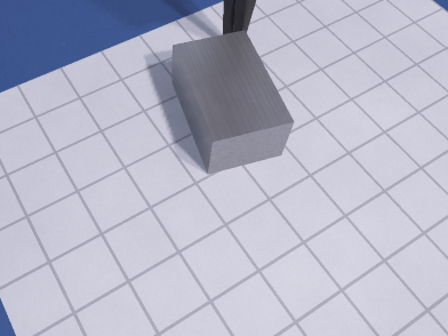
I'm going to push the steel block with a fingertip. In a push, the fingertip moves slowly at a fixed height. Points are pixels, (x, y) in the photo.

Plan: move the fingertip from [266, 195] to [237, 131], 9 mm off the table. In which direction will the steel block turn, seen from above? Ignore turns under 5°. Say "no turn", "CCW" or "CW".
no turn
